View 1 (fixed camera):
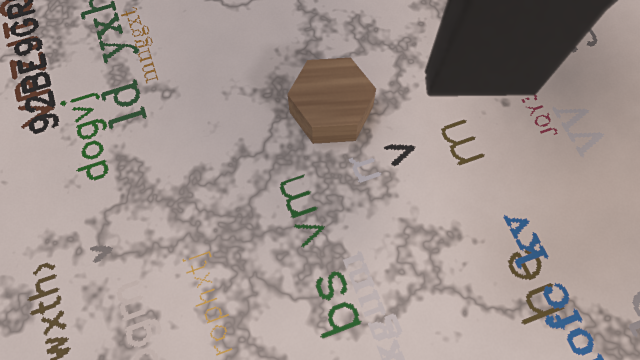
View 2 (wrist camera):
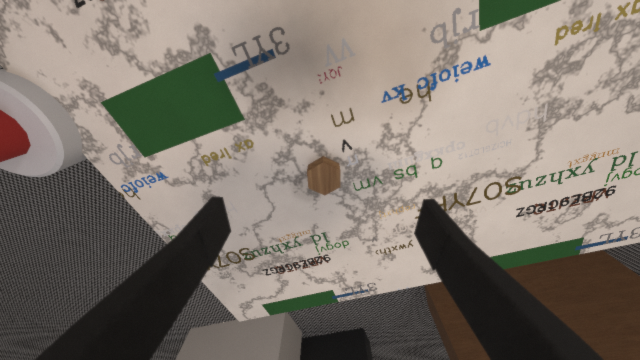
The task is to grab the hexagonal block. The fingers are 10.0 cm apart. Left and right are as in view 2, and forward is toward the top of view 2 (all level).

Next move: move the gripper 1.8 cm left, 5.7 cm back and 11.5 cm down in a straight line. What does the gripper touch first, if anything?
The table
